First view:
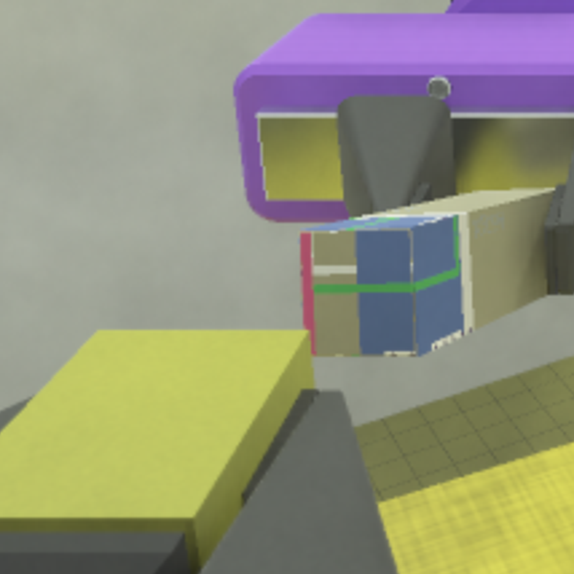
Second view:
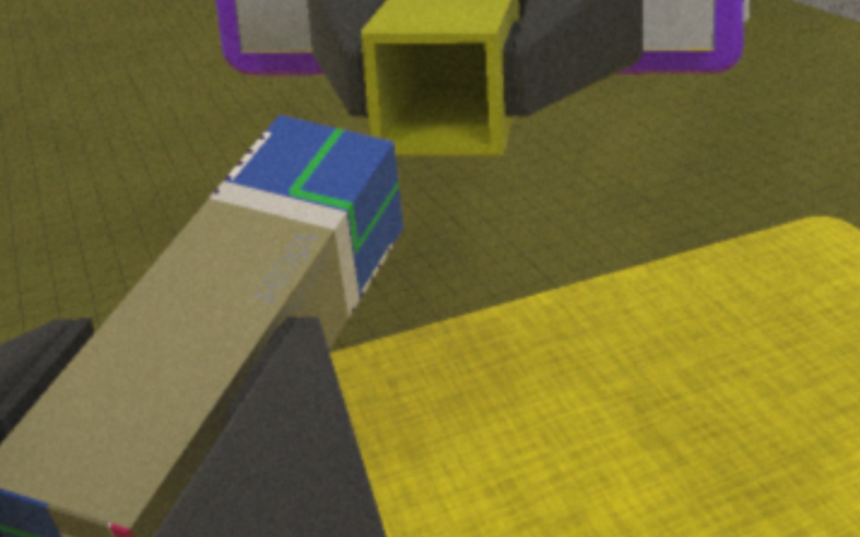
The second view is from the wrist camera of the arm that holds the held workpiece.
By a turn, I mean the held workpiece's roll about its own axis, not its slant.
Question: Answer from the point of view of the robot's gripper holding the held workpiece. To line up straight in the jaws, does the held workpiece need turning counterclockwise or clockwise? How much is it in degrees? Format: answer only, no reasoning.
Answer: Counterclockwise, 4°

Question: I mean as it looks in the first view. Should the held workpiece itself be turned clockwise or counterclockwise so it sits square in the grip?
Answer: Clockwise

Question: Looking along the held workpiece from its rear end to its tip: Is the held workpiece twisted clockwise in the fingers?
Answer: Yes

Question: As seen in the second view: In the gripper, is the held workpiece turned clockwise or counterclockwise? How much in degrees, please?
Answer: Clockwise, 4°
